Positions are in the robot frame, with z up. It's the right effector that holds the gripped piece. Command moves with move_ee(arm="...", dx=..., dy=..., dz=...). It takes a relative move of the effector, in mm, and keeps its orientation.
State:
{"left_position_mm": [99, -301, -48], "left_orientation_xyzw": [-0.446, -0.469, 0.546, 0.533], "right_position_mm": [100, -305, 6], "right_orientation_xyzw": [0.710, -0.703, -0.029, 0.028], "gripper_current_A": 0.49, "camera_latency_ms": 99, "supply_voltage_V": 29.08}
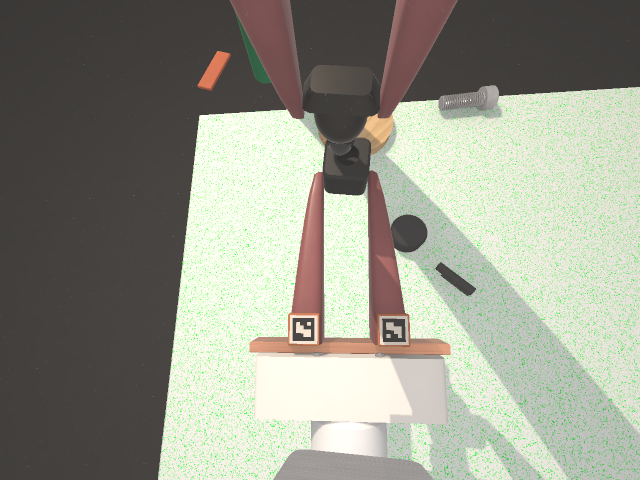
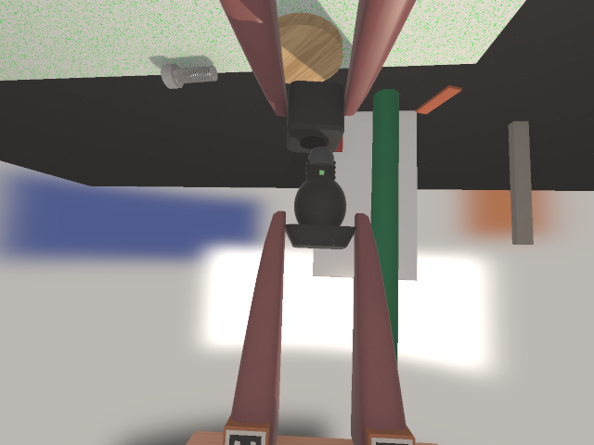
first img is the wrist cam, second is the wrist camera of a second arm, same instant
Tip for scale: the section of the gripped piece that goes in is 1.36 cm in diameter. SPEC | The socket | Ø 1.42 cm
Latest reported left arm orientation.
[-0.446, -0.469, 0.546, 0.533]
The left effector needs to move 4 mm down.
move_ee(arm="left", dx=0, dy=0, dz=-4)
